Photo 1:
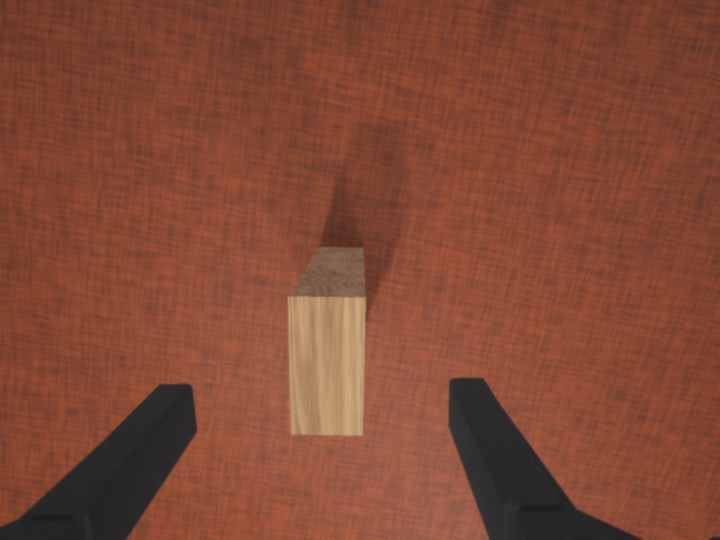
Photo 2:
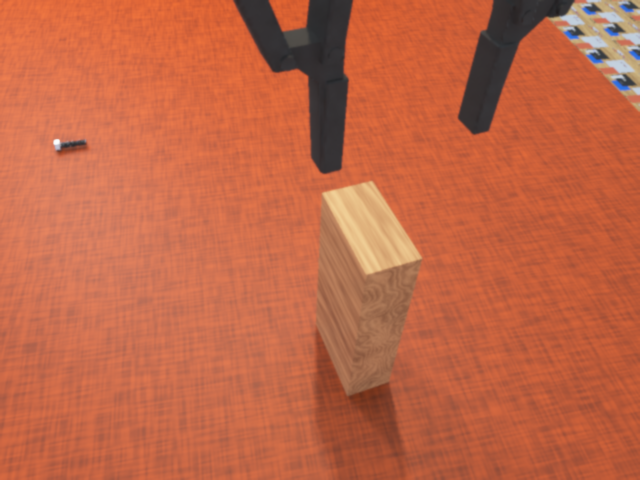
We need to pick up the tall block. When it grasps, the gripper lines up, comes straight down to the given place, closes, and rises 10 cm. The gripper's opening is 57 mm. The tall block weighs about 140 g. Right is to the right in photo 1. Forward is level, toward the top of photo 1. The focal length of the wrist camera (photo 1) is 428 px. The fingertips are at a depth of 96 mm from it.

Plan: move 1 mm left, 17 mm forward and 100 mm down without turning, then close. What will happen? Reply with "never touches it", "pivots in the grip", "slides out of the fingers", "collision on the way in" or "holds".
never touches it
